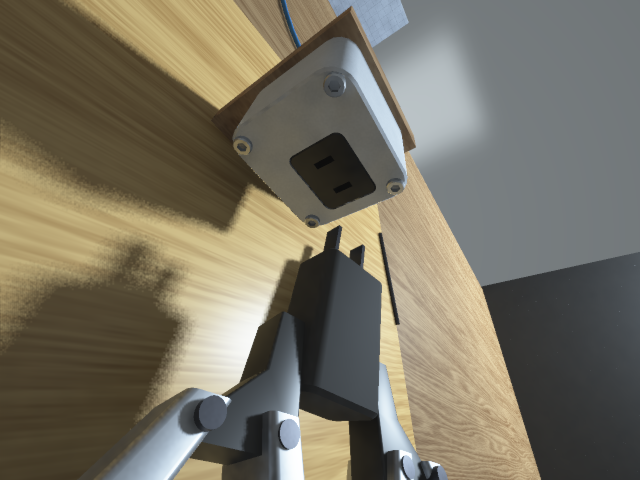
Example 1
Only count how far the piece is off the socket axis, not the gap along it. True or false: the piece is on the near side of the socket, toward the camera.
False
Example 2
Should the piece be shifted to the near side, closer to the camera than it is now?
Yes
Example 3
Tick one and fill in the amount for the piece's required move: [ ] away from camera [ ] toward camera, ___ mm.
Toward camera, 16.6 mm
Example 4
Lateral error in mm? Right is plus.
7.4 mm
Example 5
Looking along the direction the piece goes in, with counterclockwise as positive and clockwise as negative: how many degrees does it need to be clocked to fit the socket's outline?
-11.5°
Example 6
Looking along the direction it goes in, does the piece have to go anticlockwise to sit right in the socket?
No
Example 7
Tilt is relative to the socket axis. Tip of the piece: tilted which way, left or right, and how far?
2.7° to the right
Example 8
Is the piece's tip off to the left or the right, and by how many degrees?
The right, 2.7°
